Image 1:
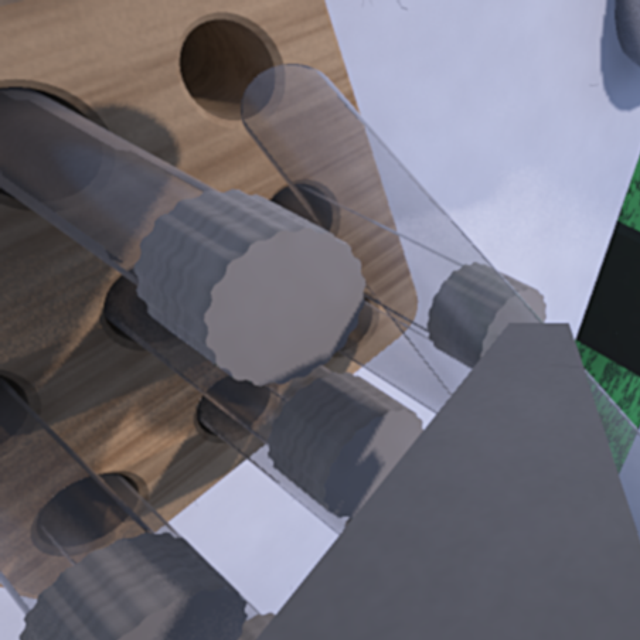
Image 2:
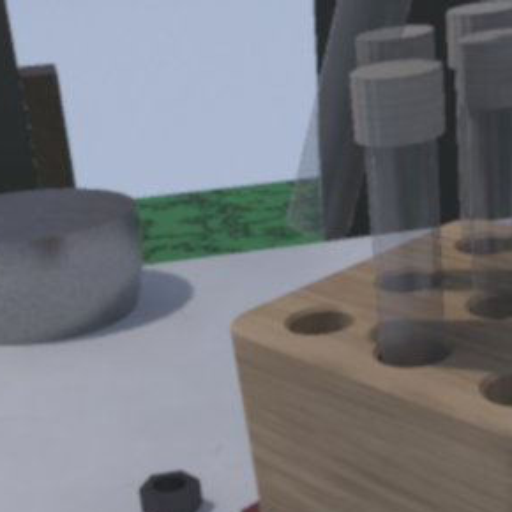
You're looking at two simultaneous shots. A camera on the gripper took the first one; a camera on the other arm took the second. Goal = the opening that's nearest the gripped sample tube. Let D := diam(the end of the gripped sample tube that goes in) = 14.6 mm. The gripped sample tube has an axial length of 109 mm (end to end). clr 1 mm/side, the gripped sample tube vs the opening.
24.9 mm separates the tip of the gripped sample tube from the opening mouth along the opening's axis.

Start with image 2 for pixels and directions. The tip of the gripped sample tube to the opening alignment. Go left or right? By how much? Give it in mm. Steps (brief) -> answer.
Leading end at [316, 229], opening at [321, 319]
Gap along the axis ≈ 24.9 mm
Pushed straight in, it lands at [327, 328]
Its miss has a component of 5.5 px right
Scale that way ≈ 4.01 px/mm
Offset = 5.5 / 4.01 = 1.4 mm
Final answer: left, 1.4 mm
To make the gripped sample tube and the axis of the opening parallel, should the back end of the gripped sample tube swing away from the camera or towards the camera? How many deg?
away, 1°
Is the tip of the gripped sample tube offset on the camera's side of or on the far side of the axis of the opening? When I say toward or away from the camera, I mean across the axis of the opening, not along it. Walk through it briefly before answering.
Image 2: leading end at [316, 229], opening at [321, 319]
Image 1: leading end at [289, 106], opening at [234, 73]
Let g be the gap along the axis, d the offset away from image 2's camera, and s the offset to the right in image 2
s ≈ 1.4 mm
In image 2 it looks 20.8 mm out along the axis: 0.93 g + 0.38 d = 20.8
In image 1 it looks 7.5 mm out along the axis: 0.51 g + 0.86 d + 0.01 s = 7.5
Solving: g = 24.8 mm, d = -6.0 mm
Final answer: camera's side
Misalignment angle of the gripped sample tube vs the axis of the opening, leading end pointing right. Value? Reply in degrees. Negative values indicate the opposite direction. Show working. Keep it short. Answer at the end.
Leading end at [316, 229]
30 mm back along its center line: [350, 96]
If it were straight, that would be at [301, 93]
The difference has a component of 48.1 px right
At about 4.62 px/mm, that's 48.1 / 4.62 = 10.4 mm
Its back end leans asin(10.4 / 30) = 20° that way, so its leading end points left
Final answer: -20
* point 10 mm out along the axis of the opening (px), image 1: [268, 87]
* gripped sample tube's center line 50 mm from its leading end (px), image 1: [478, 334]
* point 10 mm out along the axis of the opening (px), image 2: [316, 281]
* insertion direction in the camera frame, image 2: [0.13, 0.83, 0.54]
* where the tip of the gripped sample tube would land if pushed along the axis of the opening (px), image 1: [197, 68]
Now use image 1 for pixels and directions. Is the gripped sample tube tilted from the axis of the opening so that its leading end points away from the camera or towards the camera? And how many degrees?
away, 1°
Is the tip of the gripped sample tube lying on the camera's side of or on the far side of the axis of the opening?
camera's side
